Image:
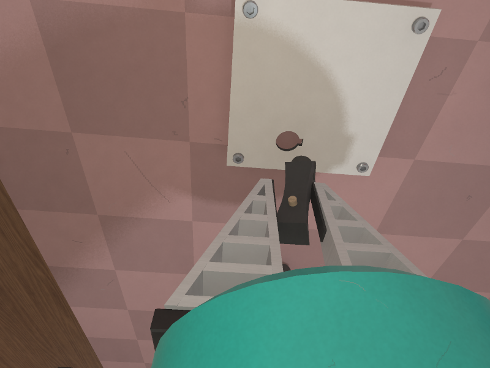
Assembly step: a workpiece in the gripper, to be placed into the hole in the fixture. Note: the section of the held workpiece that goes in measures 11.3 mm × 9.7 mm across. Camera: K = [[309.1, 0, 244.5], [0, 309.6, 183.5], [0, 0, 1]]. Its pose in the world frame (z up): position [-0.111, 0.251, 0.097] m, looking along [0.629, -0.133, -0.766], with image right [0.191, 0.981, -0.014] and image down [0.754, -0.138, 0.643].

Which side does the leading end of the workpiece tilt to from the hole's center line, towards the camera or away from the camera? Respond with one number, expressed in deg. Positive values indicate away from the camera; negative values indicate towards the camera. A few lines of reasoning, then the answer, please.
Leading end at [301, 163]
30 mm back along its center line: [294, 213]
If it were straight, that would be at [311, 208]
The difference has a component of 3.1 px away from the camera
At about 1.79 px/mm, that's 3.1 / 1.79 = 1.7 mm
Its tail end leans asin(1.7 / 30) = 3° that way, so its leading end points towards the camera
So: -3
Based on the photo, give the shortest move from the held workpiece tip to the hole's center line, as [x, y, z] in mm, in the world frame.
[-7.6, -5.0, 0.0]
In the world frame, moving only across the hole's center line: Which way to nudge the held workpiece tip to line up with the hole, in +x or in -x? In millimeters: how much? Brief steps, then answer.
Move right ≈ -4.5 mm, along [-0.07, 1.00, 0.00]
Move away from the camera ≈ -7.9 mm, along [1.00, 0.07, 0.00]
x: -4.5 × -0.07 + -7.9 × 1.0 = -7.6 mm
So: -x, 7.6 mm
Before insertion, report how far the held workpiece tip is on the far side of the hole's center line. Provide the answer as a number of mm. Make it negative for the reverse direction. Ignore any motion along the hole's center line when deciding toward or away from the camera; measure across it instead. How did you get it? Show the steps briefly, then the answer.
Leading end at [301, 163], hole at [287, 141]
Gap along the axis ≈ 8.4 mm
Pushed straight in, it lands at [299, 152]
Its miss has a component of 13.8 px away from the camera
Scale that way ≈ 1.74 px/mm
Offset = 13.8 / 1.74 = 7.9 mm
So: +7.9
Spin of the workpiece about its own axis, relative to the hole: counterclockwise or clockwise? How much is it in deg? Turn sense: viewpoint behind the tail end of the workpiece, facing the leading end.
Counterclockwise, 18°
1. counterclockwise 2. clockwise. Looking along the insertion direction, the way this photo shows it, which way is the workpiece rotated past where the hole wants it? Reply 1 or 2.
1
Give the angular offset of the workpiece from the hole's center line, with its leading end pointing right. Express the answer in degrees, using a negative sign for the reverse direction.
+13
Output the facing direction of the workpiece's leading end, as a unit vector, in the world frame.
[-0.07, 0.22, -0.97]
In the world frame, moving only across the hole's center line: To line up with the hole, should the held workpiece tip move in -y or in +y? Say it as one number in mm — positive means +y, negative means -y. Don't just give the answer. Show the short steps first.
Move right ≈ -4.5 mm, along [-0.07, 1.00, 0.00]
Move away from the camera ≈ -7.9 mm, along [1.00, 0.07, 0.00]
y: -4.5 × 1.0 + -7.9 × 0.07 = -5.1 mm
So: -5.1
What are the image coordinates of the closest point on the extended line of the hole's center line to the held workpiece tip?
[289, 151]
